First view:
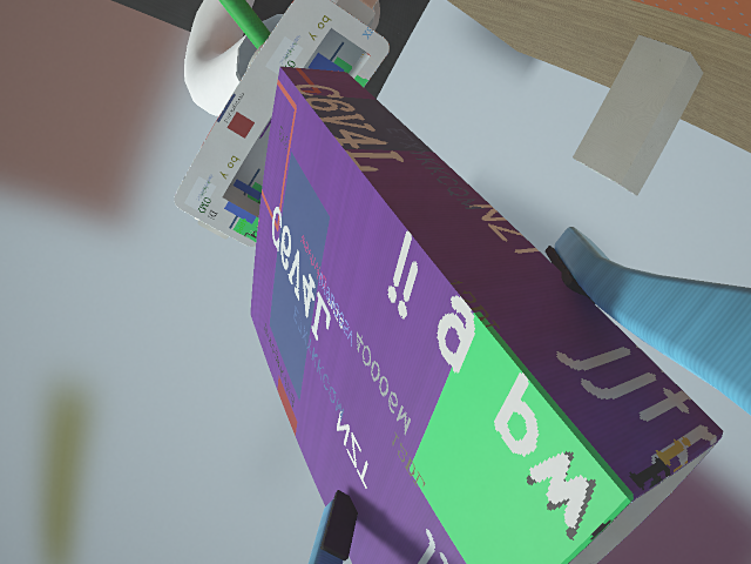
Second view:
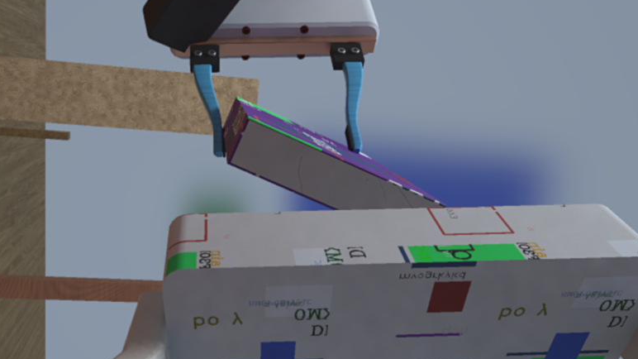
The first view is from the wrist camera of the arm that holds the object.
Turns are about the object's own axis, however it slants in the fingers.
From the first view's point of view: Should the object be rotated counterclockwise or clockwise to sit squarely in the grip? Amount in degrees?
clockwise, 25 degrees

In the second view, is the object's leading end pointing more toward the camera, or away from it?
toward

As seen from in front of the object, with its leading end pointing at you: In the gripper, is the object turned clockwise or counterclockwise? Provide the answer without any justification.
clockwise

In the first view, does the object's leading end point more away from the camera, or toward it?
away
